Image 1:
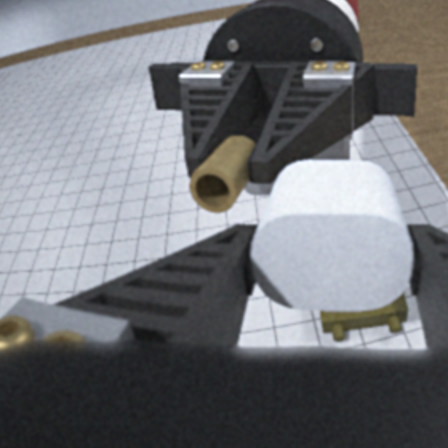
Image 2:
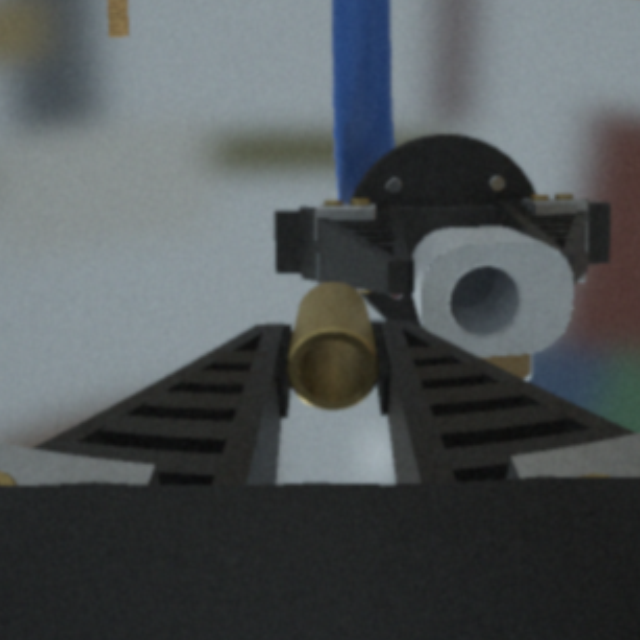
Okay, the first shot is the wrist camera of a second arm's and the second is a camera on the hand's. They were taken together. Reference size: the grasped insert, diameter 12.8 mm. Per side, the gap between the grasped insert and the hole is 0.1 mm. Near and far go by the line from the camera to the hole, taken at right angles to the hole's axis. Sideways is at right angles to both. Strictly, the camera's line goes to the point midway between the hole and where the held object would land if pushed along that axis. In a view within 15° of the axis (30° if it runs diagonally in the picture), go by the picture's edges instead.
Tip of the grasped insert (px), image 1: (212, 191)
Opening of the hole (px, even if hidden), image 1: (323, 201)
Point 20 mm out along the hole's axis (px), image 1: (325, 172)
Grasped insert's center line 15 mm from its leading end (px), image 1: (230, 167)
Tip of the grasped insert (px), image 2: (332, 316)
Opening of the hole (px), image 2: (485, 301)
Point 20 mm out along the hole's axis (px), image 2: (511, 332)
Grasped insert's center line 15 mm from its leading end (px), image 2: (332, 346)
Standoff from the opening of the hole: 0.8 mm
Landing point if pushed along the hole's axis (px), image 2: (333, 314)
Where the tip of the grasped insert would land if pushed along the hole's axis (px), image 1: (211, 192)
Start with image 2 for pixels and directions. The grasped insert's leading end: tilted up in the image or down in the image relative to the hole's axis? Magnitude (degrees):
4° up
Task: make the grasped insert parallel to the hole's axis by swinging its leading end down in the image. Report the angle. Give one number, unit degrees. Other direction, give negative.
4
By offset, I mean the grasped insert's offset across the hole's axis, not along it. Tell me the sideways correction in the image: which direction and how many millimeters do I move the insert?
Right, 27.7 mm
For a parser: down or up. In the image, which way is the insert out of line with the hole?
down
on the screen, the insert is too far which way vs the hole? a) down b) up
a
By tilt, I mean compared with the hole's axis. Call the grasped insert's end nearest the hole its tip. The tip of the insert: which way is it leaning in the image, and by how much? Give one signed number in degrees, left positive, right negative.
5°
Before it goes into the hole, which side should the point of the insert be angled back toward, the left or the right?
It should be angled back toward the right.
